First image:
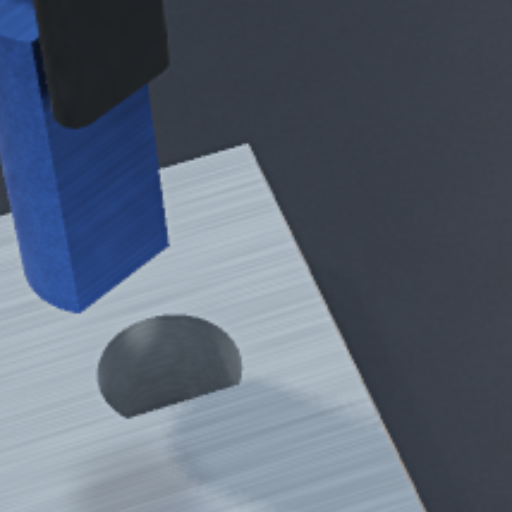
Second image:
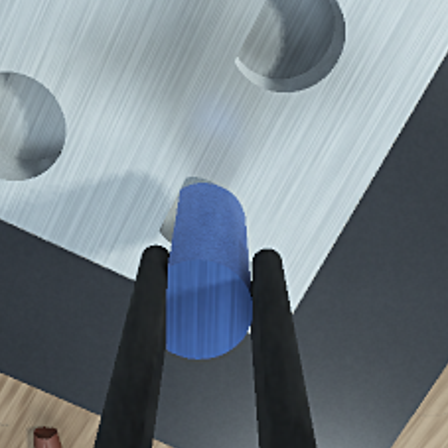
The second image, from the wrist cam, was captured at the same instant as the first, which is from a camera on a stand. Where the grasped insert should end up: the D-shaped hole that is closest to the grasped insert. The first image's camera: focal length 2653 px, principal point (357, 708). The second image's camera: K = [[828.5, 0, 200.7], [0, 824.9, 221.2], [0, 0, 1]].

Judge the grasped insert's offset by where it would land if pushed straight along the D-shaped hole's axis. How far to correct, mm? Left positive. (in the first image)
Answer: -6 mm

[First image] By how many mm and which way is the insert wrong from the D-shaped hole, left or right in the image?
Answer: 6 mm left

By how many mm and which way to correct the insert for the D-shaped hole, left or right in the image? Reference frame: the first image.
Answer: 6 mm right

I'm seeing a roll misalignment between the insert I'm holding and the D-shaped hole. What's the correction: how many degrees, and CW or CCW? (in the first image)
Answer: 25° CW

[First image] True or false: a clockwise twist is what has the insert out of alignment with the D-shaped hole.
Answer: False

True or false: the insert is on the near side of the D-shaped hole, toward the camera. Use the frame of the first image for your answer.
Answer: True

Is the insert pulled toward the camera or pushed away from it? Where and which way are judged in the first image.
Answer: pulled
